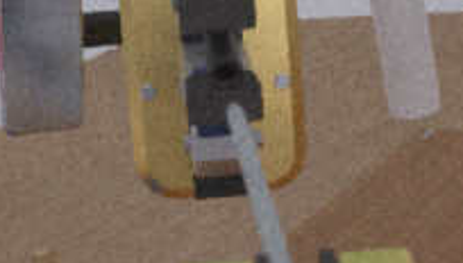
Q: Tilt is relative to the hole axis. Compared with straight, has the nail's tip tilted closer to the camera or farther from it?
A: Closer to the camera.
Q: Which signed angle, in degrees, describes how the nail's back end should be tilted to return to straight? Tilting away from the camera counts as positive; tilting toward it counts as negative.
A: -1.9°
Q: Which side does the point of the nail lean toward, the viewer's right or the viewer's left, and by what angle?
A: The viewer's left, 2.6°
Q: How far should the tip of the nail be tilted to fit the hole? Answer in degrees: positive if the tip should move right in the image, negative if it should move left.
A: +2.6°
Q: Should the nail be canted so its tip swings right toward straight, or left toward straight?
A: Right
